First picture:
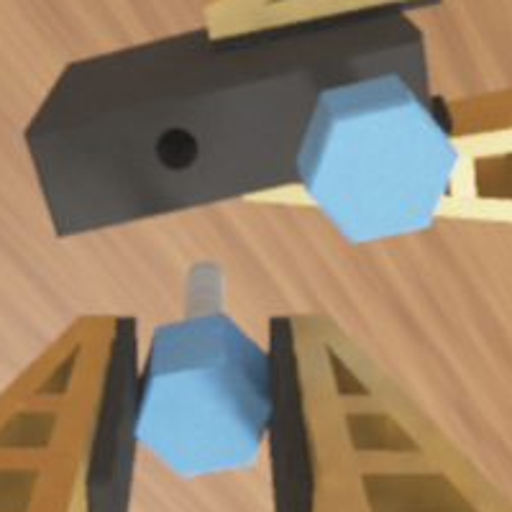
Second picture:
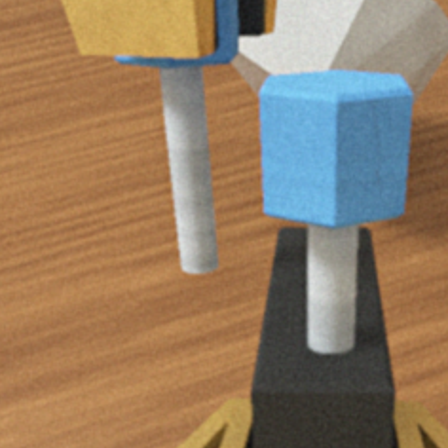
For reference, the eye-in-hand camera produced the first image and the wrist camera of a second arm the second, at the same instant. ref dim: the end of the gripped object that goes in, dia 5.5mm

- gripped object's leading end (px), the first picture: (205, 277)
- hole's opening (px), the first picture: (176, 149)
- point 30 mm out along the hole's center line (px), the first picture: (167, 228)
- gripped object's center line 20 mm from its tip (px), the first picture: (204, 340)
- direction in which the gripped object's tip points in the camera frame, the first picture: [0.06, -0.51, 0.86]
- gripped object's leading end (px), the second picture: (200, 266)
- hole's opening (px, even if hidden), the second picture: (330, 269)
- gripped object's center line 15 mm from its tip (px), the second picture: (190, 161)
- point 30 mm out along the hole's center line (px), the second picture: (334, 36)
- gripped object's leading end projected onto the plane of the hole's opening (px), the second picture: (200, 267)
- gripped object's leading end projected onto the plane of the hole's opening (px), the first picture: (205, 277)
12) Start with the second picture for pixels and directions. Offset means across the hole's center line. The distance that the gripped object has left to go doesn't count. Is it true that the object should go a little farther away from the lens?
No
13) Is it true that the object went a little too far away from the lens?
Yes
